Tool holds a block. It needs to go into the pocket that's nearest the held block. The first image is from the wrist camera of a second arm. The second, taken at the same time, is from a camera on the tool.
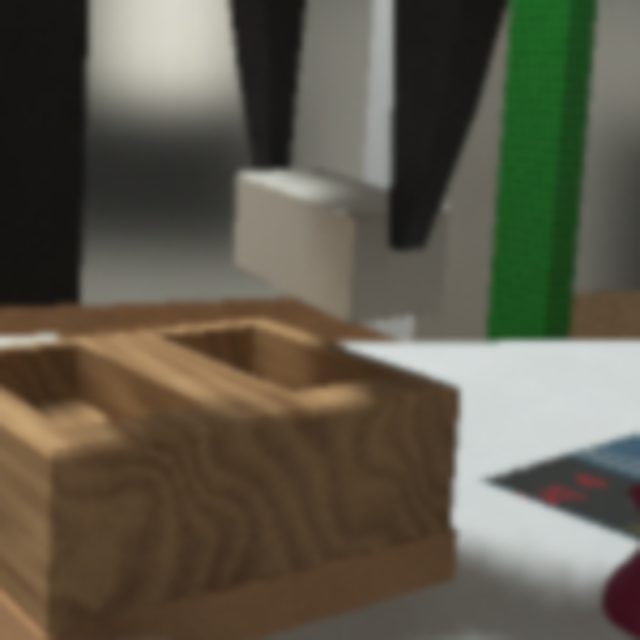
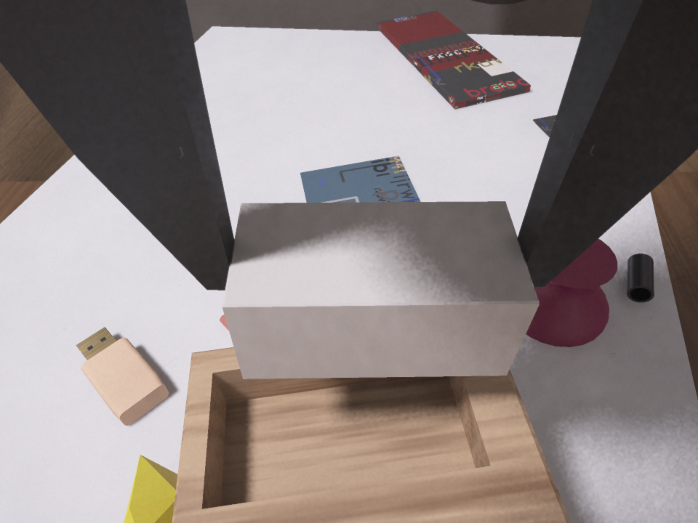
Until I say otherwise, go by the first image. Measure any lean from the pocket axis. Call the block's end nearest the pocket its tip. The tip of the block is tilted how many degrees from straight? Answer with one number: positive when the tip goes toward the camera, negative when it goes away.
-5°
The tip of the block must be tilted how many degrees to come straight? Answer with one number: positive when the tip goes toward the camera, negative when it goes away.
+5°
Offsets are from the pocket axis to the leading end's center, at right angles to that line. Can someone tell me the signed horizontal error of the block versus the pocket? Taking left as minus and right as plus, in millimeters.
+14.8 mm
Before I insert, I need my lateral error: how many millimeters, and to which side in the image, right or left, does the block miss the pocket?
14.8 mm, right
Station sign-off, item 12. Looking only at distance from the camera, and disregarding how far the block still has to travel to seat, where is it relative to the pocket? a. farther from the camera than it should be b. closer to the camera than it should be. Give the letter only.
b
